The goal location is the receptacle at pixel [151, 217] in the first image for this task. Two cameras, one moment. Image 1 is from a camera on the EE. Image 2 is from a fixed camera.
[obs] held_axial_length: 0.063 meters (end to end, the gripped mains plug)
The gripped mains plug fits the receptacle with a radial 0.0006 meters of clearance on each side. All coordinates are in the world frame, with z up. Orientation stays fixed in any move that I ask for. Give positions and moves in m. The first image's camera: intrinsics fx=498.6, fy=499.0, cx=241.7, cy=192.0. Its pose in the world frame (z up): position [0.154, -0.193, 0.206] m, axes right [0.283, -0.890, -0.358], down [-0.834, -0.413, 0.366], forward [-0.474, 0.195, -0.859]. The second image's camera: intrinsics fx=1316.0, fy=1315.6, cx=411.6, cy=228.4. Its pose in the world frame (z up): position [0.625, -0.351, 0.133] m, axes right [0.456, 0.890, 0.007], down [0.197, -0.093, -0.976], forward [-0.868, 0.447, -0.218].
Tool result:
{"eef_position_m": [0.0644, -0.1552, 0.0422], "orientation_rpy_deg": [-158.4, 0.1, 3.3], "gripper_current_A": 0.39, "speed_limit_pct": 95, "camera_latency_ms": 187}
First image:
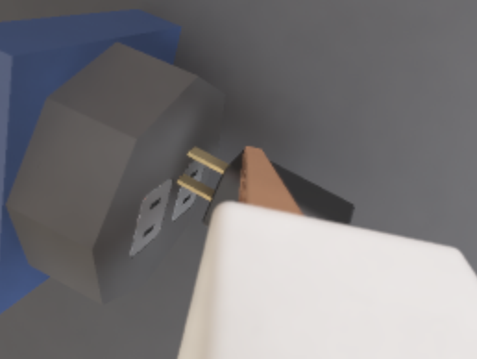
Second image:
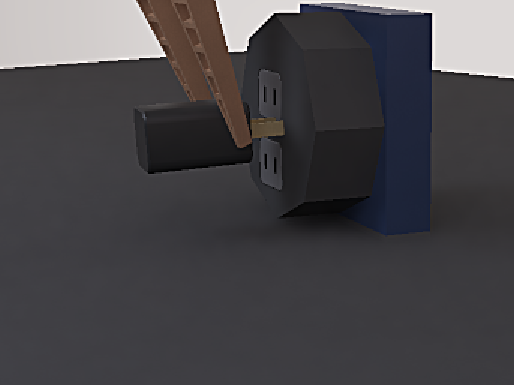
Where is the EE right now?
[0.0644, -0.1552, 0.0422]
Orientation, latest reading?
[-158.4, 0.1, 3.3]
